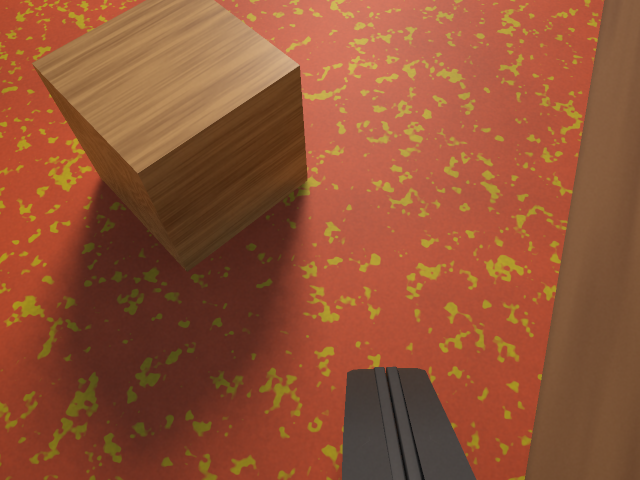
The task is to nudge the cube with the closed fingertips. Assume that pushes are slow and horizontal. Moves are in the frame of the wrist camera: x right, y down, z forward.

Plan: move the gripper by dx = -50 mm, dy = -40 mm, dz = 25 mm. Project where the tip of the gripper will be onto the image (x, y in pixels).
(149, 172)

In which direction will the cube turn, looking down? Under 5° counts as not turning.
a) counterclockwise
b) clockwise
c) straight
b
